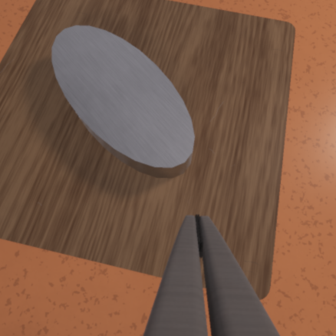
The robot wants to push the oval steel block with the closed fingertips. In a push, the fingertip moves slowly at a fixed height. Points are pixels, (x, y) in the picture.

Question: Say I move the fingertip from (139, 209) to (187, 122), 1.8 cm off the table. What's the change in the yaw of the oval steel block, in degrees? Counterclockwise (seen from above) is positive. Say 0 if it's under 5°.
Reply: 25
